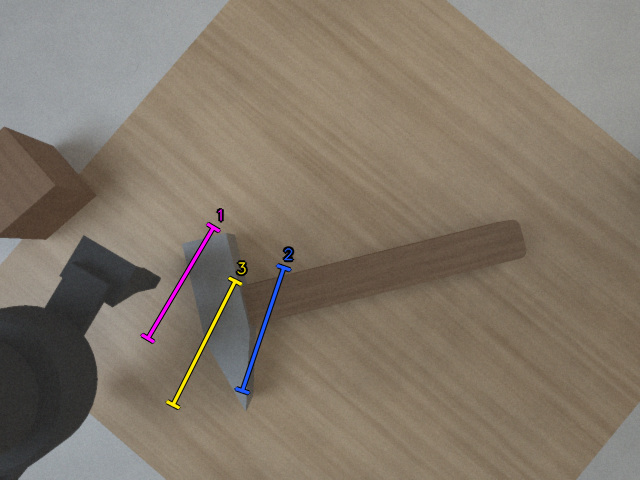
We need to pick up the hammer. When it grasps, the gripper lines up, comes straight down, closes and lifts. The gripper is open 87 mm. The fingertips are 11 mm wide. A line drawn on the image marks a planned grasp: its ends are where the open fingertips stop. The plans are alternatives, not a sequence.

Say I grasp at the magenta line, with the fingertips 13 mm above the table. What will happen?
It slips out as the fingers close.

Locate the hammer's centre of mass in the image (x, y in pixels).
(241, 301)

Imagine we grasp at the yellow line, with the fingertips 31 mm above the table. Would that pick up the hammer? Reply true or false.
false
